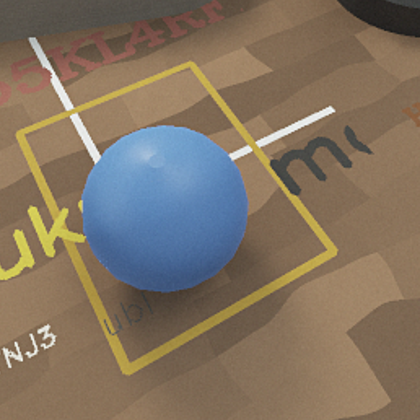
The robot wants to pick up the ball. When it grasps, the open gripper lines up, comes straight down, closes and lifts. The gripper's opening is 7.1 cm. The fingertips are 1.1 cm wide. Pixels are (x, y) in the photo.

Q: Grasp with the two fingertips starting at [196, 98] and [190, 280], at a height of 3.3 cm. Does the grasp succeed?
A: Yes
